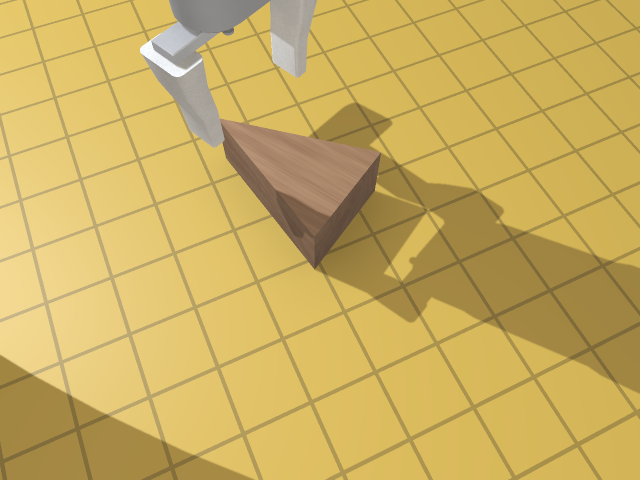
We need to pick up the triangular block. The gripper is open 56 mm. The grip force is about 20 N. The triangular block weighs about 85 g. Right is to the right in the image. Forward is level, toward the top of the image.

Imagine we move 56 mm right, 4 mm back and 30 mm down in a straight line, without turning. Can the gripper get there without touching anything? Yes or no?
Yes
